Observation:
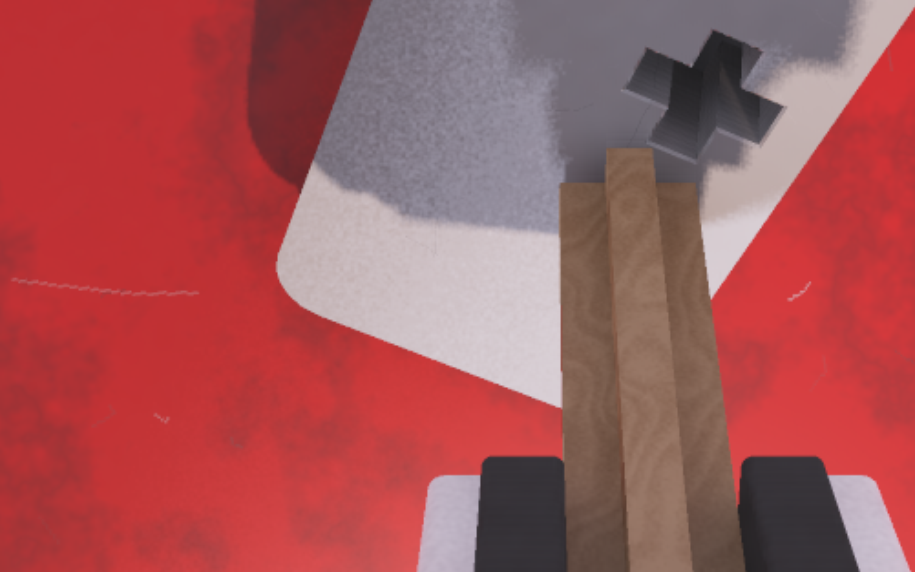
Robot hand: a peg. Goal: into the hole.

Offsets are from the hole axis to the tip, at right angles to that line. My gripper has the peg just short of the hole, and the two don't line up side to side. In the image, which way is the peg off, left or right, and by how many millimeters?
Left, 7.9 mm
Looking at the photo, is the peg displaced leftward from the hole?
Yes
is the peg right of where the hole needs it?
no
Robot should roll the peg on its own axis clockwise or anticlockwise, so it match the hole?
clockwise
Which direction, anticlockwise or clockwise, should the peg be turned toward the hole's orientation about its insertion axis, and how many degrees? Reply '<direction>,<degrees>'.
clockwise,22
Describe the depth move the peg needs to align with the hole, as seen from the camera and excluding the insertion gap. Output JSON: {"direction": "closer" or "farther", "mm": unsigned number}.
{"direction": "closer", "mm": 15.1}
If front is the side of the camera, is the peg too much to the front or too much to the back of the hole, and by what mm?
Too much to the back, 15.1 mm.
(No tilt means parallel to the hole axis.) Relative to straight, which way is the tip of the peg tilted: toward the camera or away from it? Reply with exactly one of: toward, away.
toward
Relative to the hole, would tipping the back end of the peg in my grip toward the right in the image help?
No
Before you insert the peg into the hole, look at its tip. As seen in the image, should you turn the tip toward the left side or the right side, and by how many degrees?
The right side, 8 degrees
